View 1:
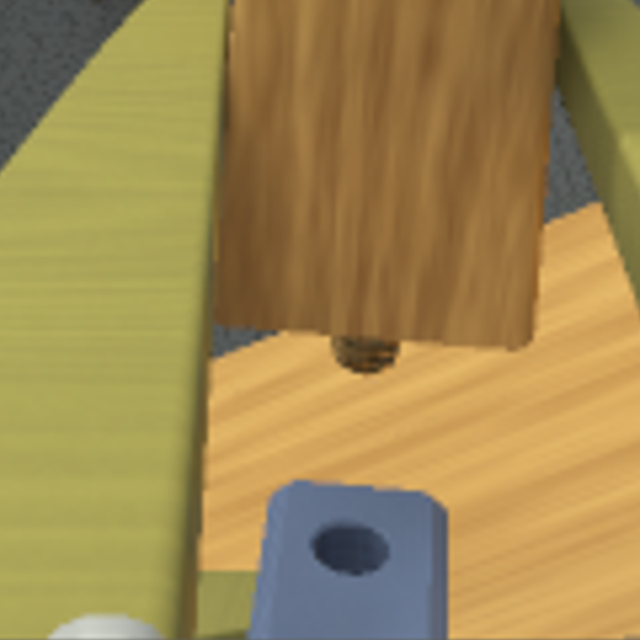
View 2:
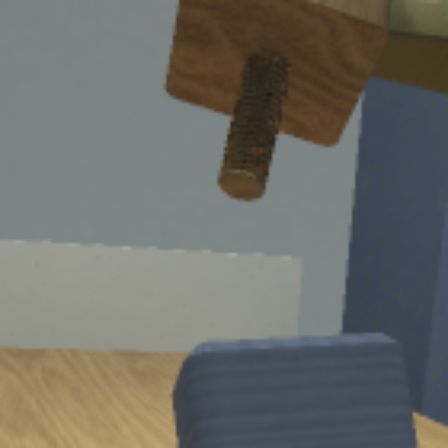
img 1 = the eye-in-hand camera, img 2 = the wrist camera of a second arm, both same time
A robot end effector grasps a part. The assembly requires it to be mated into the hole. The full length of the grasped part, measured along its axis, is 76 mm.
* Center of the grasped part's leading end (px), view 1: (365, 348)
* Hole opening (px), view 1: (352, 545)
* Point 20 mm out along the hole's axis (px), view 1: (364, 410)
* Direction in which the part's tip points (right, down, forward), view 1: [-0.04, 0.69, 0.72]
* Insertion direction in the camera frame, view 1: [-0.07, 0.89, 0.45]
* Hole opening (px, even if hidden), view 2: (263, 359)
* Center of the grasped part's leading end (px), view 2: (241, 187)
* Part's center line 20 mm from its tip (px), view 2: (265, 79)
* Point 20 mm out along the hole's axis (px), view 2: (247, 239)
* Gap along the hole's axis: 28.7 mm
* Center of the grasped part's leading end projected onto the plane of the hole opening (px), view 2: (264, 357)
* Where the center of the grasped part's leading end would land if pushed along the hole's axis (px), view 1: (348, 545)

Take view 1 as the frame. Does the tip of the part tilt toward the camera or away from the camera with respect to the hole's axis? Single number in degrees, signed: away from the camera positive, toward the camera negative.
19.3
